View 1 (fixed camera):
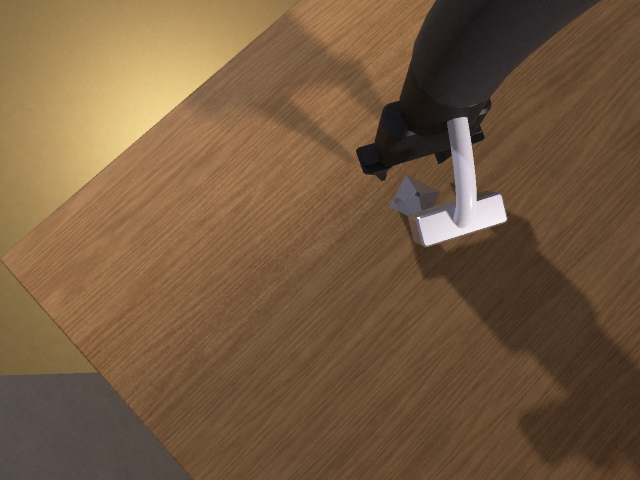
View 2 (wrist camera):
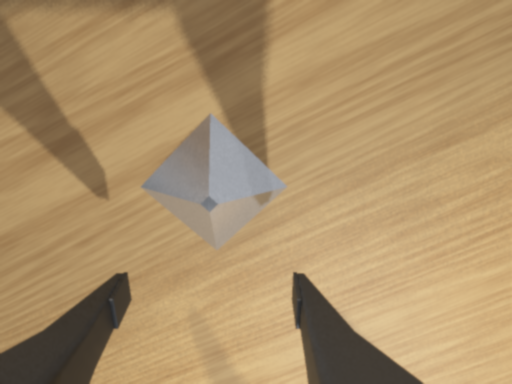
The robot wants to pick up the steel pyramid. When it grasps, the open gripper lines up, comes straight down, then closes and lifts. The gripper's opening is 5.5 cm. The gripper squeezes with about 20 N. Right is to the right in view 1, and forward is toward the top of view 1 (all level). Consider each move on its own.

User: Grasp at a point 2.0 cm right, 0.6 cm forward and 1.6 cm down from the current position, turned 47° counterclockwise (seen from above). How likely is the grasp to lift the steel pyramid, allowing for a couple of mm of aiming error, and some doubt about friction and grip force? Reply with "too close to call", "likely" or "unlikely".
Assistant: unlikely

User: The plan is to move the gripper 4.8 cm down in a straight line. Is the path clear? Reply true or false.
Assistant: false
